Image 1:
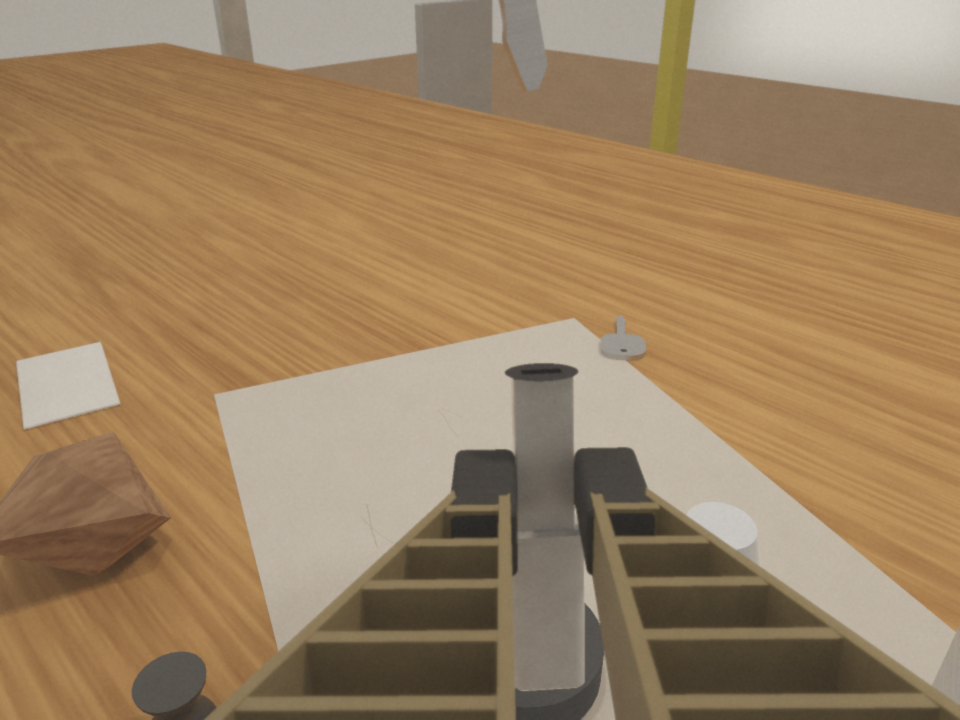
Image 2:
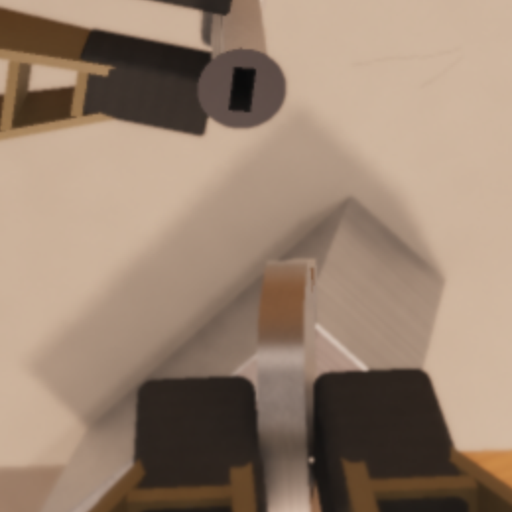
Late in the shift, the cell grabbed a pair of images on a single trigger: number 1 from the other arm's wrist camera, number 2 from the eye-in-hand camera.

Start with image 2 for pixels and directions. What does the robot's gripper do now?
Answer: Swing the held key's back end 5° right and 12° farther from the camera, pivoting on its tip. Roll it 10° clockwise, as seen from its back end. Move the held key 4.7 mm left and 0.8 mm closer to the camera. Then guide it straight in.

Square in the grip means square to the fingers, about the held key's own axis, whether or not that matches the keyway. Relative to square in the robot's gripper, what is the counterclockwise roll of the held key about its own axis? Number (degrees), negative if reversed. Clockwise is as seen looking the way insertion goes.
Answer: +2
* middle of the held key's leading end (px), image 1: (530, 90)
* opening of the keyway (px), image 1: (541, 371)
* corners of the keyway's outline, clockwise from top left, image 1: (520, 370), (560, 368), (562, 373), (522, 375)
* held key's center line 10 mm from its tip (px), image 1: (517, 21)
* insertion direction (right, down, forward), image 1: [0.04, 0.97, 0.23]
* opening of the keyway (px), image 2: (242, 89)
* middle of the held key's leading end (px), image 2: (304, 266)
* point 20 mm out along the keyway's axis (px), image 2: (249, 160)
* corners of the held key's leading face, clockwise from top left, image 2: (292, 259), (316, 258), (317, 274), (293, 274)
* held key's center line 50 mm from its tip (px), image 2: (287, 498)
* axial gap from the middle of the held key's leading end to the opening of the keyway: 44.1 mm
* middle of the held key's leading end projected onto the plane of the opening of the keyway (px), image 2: (277, 90)
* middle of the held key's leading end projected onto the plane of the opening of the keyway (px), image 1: (535, 365)
